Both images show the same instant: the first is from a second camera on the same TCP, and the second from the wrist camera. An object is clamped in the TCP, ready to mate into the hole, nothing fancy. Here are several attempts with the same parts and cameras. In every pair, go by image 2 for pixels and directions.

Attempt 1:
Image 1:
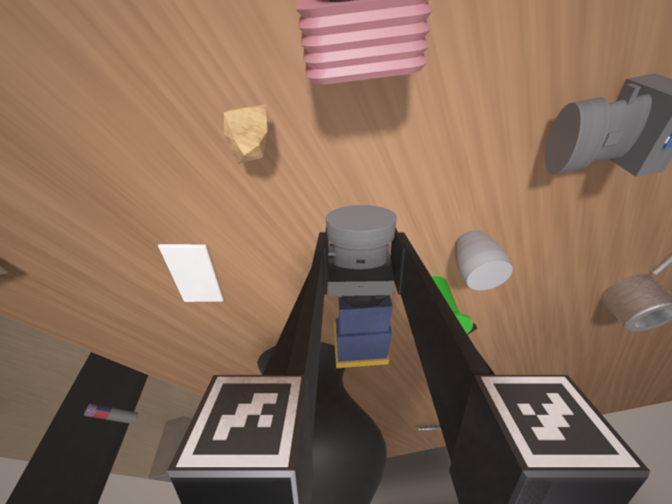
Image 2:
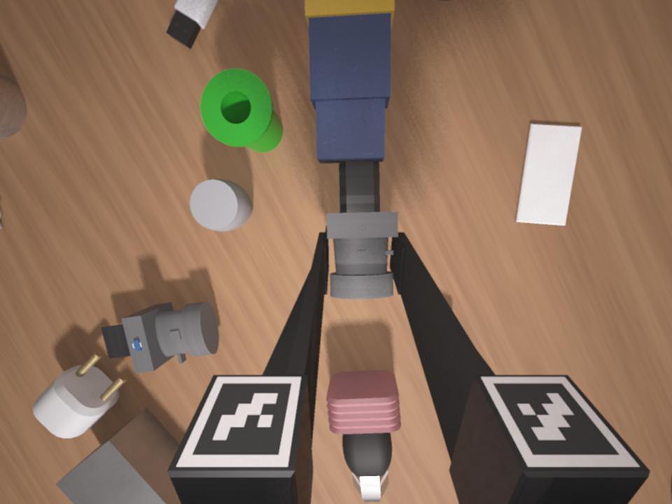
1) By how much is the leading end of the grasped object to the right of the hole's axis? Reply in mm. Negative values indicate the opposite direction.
4
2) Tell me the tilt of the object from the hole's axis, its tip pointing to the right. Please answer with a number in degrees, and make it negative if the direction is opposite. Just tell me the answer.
-1
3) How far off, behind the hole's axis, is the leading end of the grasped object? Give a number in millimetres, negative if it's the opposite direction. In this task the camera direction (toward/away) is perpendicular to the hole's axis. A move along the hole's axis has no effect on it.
0
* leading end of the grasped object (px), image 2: [359, 161]
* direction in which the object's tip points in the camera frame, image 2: [-0.03, -1.00, -0.08]

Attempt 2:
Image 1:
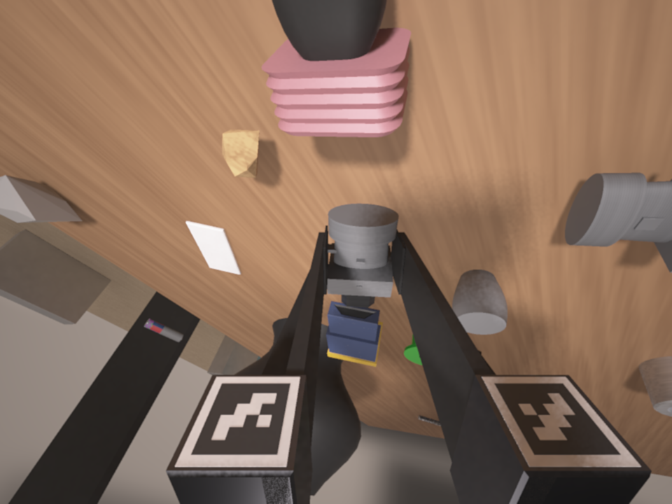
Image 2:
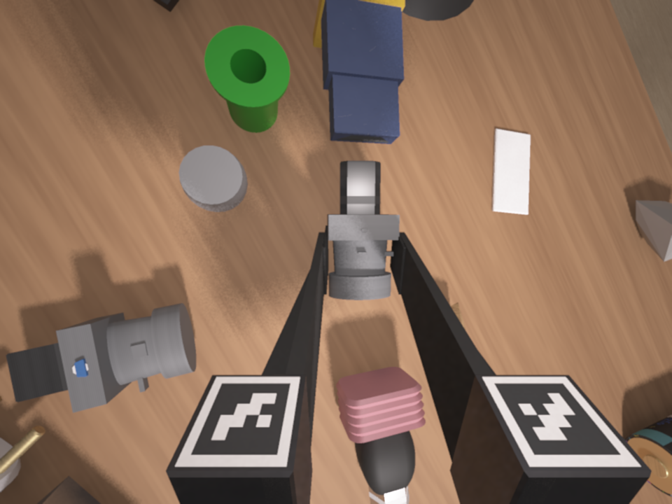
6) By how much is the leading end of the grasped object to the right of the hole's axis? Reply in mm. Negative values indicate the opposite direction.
-2
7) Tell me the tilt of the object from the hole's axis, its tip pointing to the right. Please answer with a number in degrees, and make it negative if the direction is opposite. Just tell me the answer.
3
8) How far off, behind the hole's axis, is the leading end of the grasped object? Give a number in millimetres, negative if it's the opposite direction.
-1
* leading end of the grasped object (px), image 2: [360, 161]
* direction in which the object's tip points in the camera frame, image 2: [0.00, -0.99, -0.14]

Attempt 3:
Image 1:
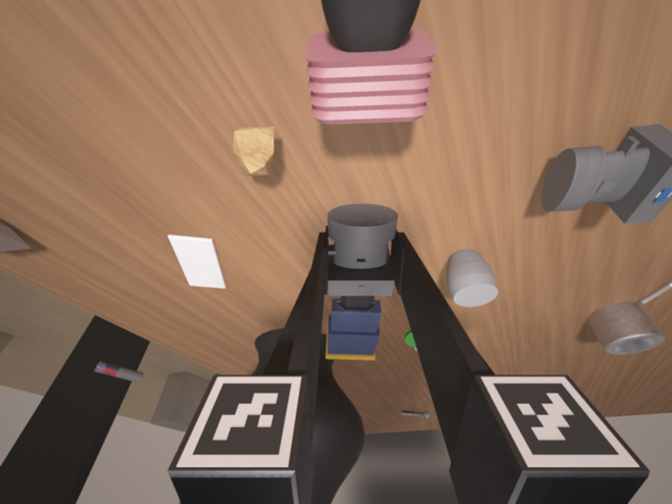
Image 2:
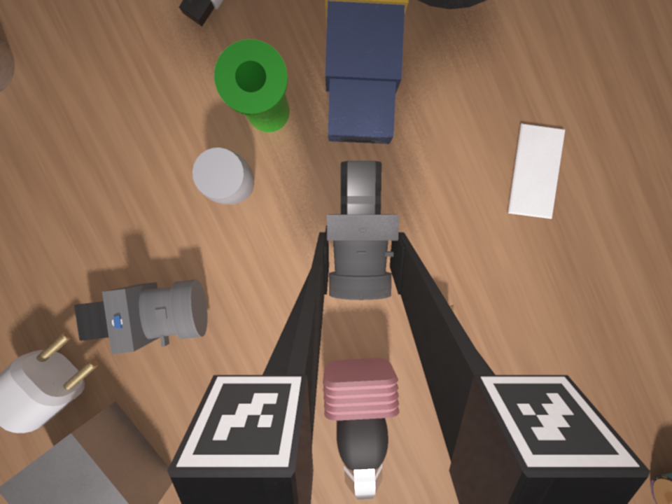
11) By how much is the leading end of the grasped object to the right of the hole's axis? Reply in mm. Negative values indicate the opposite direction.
1
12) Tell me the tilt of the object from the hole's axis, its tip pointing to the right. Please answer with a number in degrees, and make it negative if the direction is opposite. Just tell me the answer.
-2
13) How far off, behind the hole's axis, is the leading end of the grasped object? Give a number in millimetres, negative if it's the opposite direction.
-6
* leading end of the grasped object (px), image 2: [361, 161]
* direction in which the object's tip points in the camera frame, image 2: [0.00, -0.99, -0.14]

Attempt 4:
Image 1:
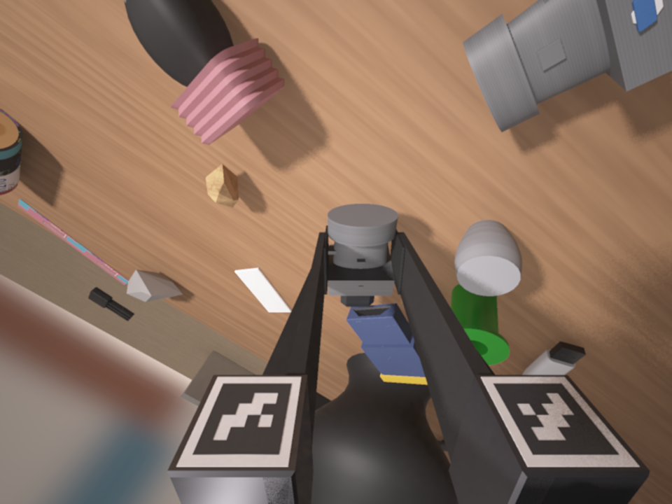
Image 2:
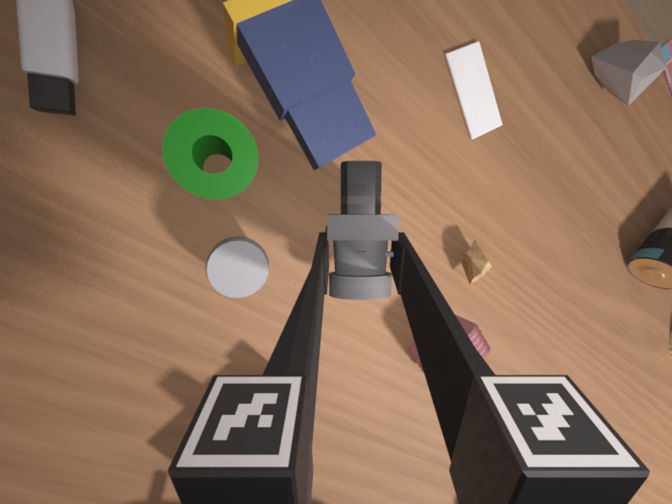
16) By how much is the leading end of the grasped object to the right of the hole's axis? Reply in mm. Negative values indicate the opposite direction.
5
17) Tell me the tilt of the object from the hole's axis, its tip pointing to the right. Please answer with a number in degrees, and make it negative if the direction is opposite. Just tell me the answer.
28
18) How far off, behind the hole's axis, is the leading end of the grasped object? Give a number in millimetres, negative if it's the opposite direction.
2
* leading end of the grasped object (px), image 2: [361, 161]
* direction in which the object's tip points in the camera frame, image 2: [0.00, -0.99, -0.14]
